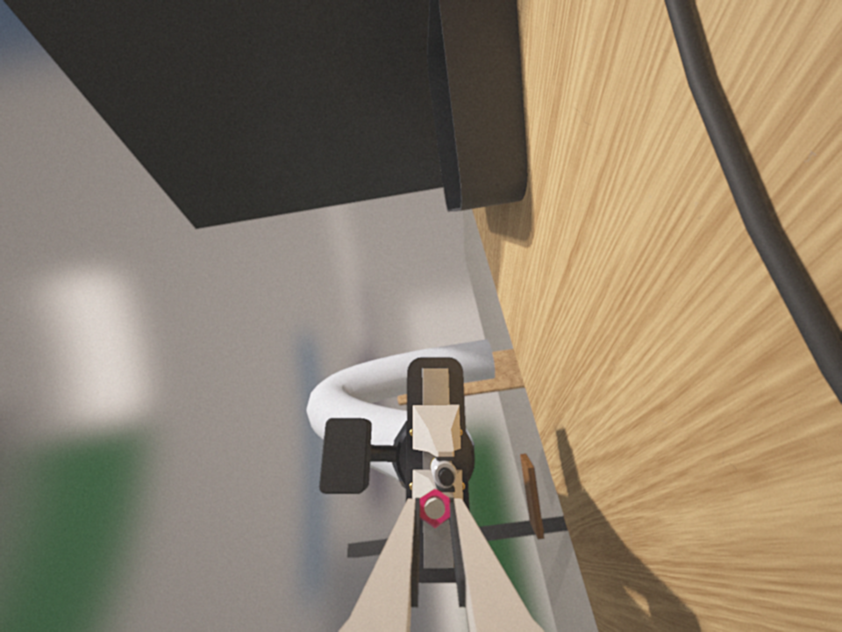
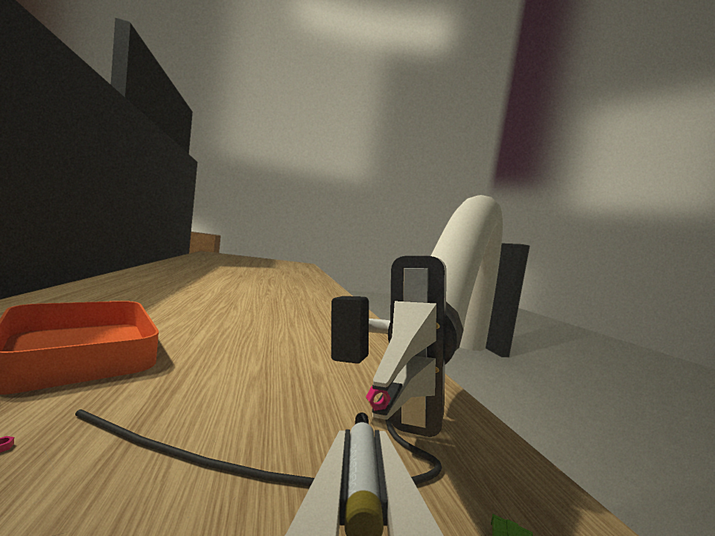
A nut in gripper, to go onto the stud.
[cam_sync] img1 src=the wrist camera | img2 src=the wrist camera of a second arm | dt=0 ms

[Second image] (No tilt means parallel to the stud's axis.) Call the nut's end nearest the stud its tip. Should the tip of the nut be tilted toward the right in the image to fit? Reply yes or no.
no
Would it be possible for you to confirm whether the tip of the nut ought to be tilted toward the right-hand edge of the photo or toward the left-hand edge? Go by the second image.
It ought to be tilted toward the left-hand edge.
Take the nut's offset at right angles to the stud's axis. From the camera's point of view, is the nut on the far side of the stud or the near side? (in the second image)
The near side
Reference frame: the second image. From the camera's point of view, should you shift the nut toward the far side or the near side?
The far side
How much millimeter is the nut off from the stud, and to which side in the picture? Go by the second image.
9.2 mm to the right
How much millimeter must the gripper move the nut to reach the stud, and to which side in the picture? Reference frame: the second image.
9.2 mm to the left
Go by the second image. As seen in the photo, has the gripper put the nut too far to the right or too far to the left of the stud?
It has put it too far to the right.
